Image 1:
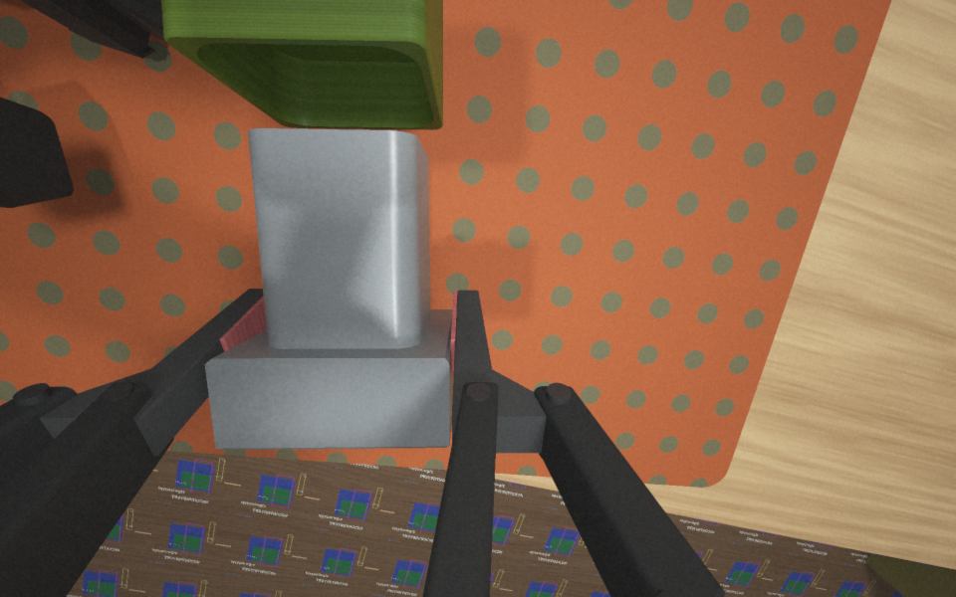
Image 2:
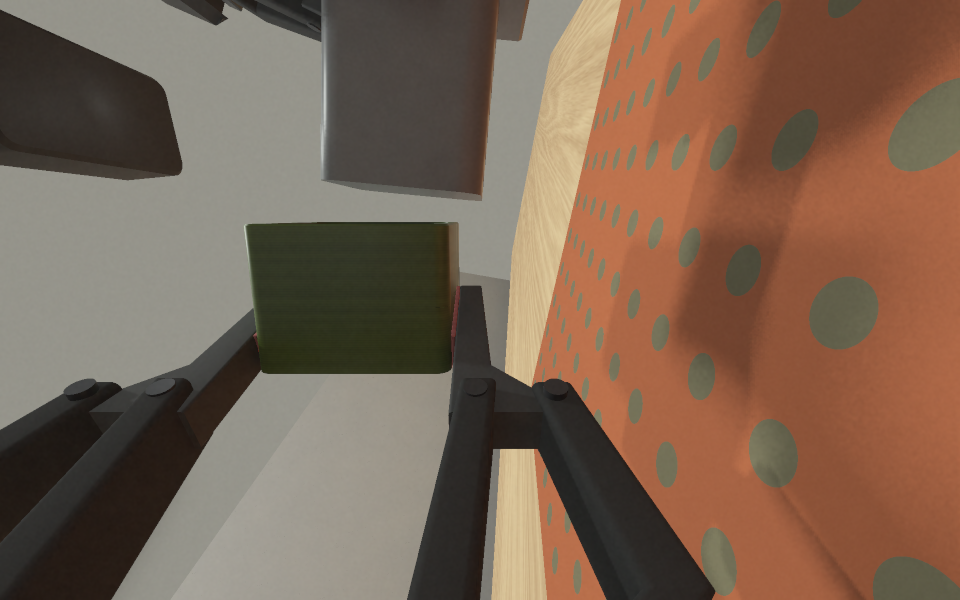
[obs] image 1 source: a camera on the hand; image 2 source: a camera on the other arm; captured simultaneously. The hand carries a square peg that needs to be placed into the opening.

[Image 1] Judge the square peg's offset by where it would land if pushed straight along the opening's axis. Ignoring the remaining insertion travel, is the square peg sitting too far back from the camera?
Yes.
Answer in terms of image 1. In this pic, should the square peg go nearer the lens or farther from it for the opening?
Nearer
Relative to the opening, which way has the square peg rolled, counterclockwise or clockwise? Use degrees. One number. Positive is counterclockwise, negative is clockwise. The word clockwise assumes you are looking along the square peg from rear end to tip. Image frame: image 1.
-1
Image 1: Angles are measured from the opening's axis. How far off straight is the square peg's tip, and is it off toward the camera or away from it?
5°, toward the camera
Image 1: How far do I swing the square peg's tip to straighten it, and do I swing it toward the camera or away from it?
5°, away from the camera
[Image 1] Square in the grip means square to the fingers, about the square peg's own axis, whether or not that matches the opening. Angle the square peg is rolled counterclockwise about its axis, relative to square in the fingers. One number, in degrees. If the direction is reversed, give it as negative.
0
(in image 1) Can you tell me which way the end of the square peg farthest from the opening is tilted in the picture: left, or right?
Right
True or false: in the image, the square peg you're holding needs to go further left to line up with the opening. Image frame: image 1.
True
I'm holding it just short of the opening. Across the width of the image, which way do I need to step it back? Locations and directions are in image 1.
To the left.
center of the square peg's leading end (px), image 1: (351, 147)
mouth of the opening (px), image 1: (336, 95)
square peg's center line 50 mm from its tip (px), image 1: (360, 330)
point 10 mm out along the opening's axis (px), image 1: (338, 140)
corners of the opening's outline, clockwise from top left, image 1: (174, 42), (415, 46), (436, 128), (287, 126)
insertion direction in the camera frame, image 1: [0.01, -1.00, -0.10]
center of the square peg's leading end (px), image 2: (411, 191)
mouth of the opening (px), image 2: (371, 222)
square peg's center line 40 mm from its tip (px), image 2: (420, 27)
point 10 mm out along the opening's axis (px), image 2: (369, 185)
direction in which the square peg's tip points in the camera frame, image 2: [-0.09, 0.97, 0.20]
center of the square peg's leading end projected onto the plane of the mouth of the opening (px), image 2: (413, 222)
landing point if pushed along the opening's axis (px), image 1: (350, 114)
